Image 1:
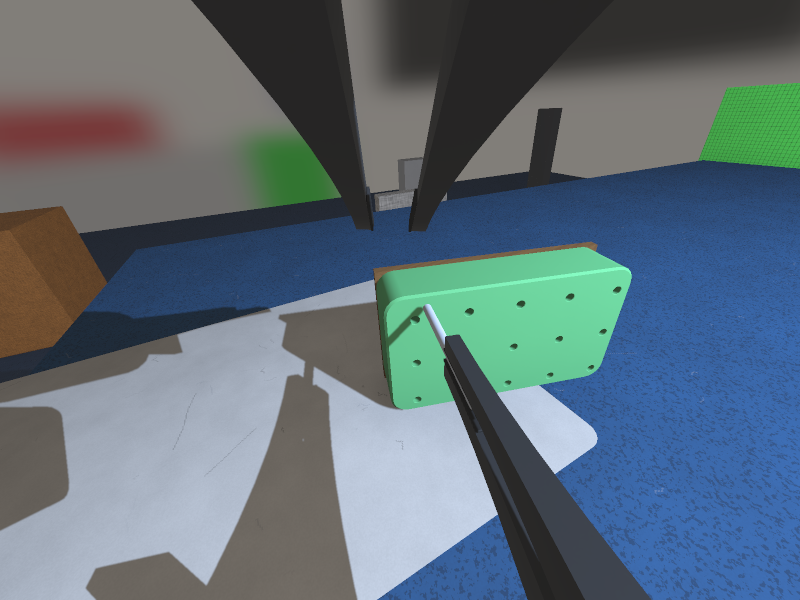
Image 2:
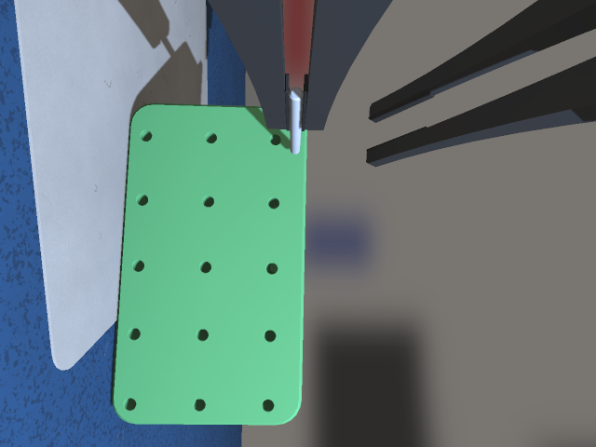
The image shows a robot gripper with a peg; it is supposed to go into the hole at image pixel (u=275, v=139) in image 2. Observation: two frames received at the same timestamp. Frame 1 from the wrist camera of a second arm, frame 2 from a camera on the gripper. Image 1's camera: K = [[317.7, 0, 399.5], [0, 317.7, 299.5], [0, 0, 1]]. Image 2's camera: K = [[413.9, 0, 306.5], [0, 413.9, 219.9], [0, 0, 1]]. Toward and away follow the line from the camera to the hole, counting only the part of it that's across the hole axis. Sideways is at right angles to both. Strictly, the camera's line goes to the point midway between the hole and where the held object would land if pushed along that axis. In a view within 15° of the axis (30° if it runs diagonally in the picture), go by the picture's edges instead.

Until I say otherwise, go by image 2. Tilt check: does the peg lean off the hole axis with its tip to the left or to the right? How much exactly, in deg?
0°
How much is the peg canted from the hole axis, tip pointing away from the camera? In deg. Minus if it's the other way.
0
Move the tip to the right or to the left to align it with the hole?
Left
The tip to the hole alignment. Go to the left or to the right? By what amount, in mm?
Left, 9 mm
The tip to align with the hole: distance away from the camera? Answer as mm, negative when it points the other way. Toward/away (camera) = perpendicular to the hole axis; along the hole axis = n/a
+6
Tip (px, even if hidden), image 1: [426, 307]
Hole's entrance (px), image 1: [415, 320]
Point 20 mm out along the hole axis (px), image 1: [424, 343]
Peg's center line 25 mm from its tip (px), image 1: [441, 336]
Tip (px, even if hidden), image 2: [295, 149]
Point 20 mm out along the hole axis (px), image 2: [273, 125]
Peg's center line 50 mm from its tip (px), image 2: [295, 110]
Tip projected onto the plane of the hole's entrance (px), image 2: [294, 151]
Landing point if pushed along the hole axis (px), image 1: [425, 304]
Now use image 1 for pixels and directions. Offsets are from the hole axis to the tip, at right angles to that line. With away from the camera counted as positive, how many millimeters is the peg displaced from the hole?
-7 mm
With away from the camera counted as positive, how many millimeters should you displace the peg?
7 mm
